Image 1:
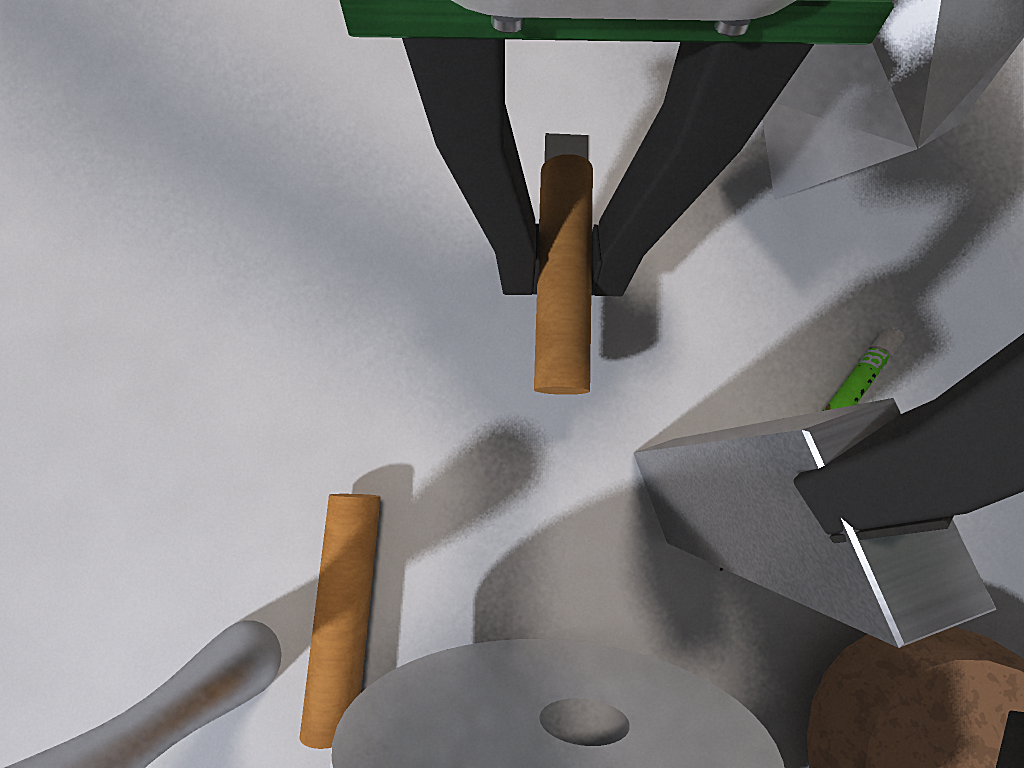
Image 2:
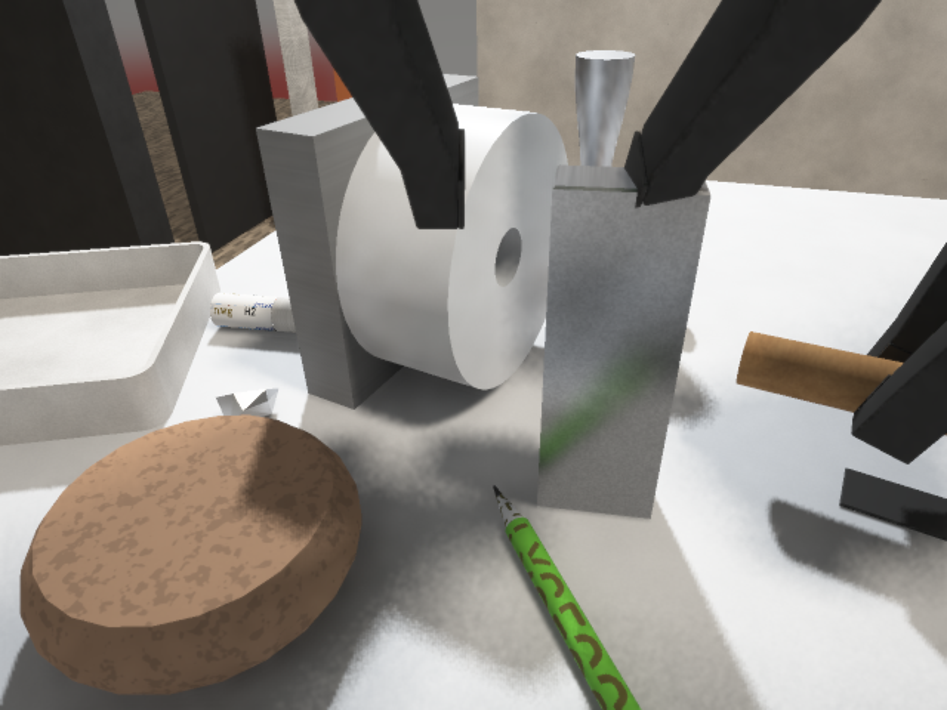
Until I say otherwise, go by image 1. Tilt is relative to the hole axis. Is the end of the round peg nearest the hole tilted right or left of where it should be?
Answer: left
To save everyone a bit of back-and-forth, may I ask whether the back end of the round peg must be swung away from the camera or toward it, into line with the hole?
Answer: Away
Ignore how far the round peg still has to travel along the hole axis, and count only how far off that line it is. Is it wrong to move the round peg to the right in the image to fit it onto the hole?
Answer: No
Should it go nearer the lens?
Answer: Yes
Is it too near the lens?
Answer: No
